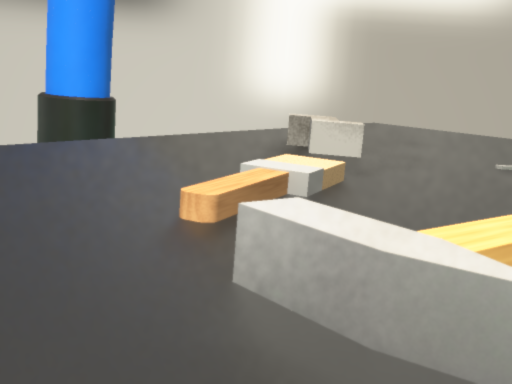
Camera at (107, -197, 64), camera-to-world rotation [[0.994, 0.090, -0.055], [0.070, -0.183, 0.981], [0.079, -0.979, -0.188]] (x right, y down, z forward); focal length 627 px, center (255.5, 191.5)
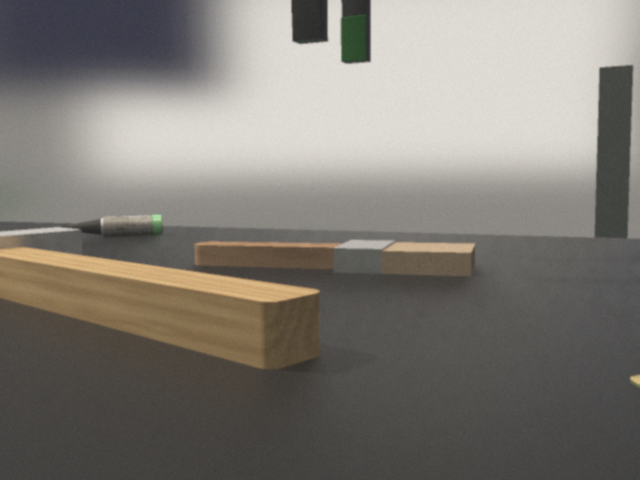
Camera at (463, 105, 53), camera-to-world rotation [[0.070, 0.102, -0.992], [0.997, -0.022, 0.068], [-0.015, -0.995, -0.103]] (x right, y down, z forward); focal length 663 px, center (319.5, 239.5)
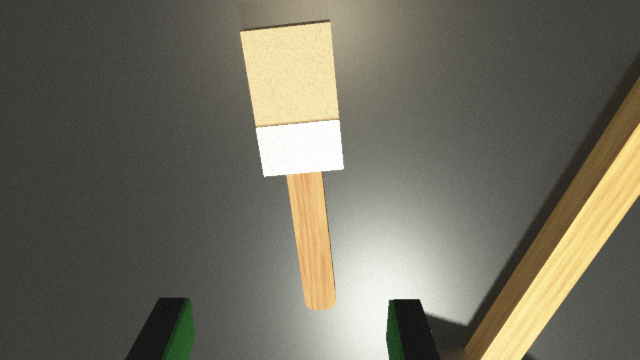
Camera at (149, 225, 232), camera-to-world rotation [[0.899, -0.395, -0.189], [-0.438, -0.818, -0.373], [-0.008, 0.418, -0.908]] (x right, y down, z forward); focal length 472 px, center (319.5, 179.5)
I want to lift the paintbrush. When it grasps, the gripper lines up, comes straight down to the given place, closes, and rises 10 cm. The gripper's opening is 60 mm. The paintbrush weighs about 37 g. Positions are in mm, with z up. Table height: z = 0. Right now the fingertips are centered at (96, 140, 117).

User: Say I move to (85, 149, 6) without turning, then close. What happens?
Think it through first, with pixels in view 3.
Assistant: Open fingertips: (219, 167) and (334, 167)
Their height above the table: 6 mm
Way in: a finger hits the paintbrush at (335, 169).
Answer: A finger hits the paintbrush on the way in.
